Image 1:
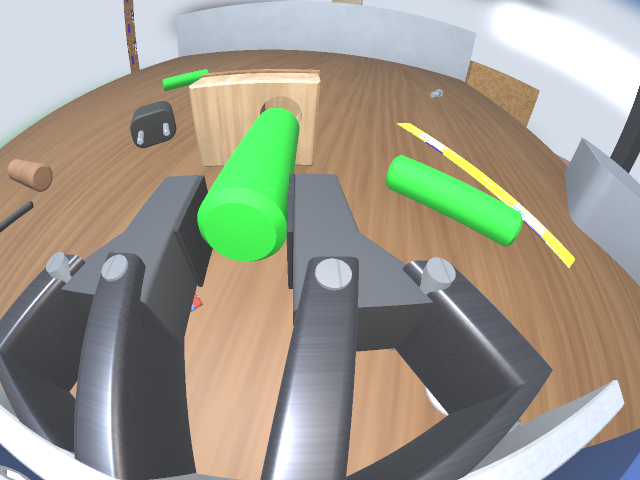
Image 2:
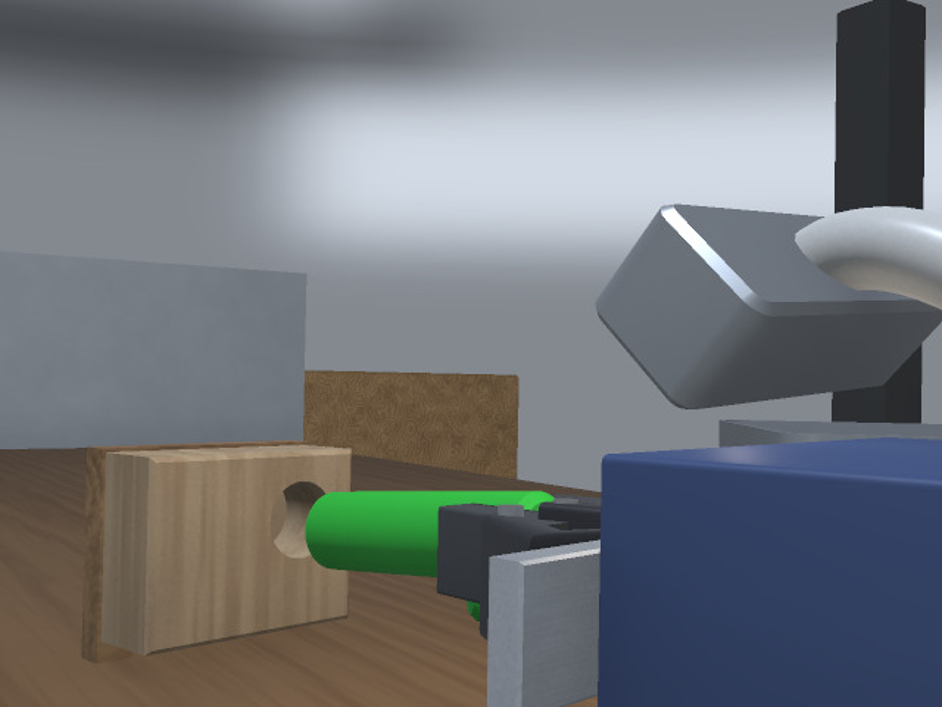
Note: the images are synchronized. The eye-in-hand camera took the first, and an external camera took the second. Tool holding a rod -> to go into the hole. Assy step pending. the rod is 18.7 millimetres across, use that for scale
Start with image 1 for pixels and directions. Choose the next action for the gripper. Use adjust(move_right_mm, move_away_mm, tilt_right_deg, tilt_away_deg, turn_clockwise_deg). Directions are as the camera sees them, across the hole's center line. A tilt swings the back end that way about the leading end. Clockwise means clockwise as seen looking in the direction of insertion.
adjust(0.3, -1.3, 3, 4, 0)
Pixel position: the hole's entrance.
(280, 116)
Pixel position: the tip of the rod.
(277, 128)
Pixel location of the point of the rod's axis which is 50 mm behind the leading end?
(255, 184)
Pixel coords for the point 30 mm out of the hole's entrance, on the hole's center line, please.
(275, 142)
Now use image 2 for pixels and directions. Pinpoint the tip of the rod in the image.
(331, 530)
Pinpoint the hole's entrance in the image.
(301, 519)
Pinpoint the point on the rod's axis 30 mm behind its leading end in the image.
(413, 533)
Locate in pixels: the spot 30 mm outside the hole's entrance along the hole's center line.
(381, 532)
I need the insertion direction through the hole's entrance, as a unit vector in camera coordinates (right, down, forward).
[-0.73, 0.00, 0.69]
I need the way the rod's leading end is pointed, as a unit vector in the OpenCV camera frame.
[-0.70, 0.09, 0.71]
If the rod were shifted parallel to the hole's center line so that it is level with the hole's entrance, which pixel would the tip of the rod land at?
(299, 524)
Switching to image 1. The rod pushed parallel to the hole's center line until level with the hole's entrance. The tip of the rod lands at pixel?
(279, 118)
